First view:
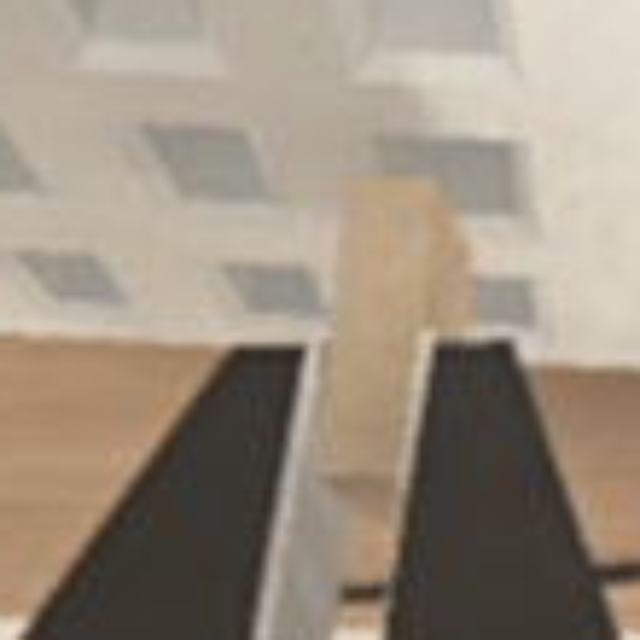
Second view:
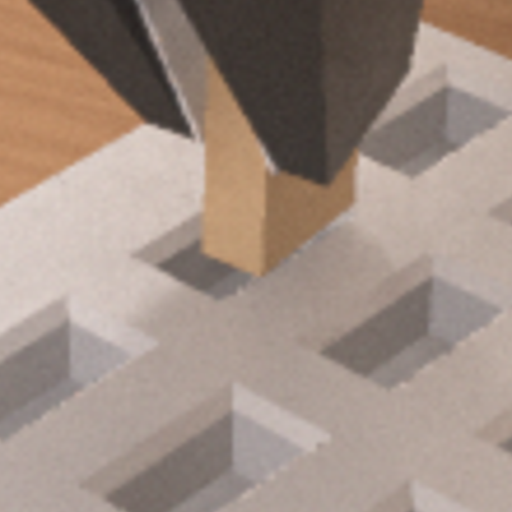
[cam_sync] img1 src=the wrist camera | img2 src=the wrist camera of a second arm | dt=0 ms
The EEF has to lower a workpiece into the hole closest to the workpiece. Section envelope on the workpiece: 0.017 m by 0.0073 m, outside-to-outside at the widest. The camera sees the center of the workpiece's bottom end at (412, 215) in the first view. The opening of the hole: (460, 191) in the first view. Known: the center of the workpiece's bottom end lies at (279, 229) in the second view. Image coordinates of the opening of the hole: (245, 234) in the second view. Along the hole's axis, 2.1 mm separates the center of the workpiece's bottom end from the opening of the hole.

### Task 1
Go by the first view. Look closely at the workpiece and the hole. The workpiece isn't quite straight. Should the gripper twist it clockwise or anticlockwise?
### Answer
clockwise
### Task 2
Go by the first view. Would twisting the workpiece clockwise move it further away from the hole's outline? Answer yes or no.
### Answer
No
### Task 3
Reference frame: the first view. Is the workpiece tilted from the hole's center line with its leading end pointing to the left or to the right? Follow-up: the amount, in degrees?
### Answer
0°
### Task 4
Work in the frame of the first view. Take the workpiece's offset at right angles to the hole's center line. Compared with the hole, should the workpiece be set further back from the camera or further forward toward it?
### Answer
Further forward
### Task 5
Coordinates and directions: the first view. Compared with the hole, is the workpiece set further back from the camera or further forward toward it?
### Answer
Further back
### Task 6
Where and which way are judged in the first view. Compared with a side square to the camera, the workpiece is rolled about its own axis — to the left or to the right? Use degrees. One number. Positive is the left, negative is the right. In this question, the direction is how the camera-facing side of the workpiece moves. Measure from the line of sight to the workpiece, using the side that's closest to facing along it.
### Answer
14
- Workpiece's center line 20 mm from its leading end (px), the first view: (390, 451)
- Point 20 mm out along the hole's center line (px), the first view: (440, 426)
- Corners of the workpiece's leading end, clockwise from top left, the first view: (346, 174), (436, 175), (473, 252), (391, 251)
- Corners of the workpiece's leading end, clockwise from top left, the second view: (201, 254), (296, 182), (354, 205), (261, 279)
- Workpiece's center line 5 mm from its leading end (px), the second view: (281, 189)
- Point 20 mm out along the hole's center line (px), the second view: (251, 70)
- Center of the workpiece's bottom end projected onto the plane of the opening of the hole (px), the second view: (278, 246)
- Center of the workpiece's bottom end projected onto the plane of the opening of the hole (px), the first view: (415, 192)
